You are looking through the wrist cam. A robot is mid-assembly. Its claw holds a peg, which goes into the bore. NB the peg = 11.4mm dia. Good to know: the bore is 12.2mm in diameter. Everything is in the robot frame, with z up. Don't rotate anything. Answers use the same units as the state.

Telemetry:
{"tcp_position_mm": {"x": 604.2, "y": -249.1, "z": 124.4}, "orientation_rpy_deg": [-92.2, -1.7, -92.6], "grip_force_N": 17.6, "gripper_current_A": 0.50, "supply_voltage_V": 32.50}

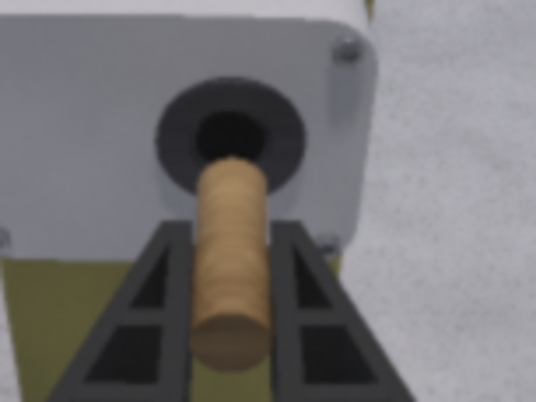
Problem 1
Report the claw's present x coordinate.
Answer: 604.2 mm
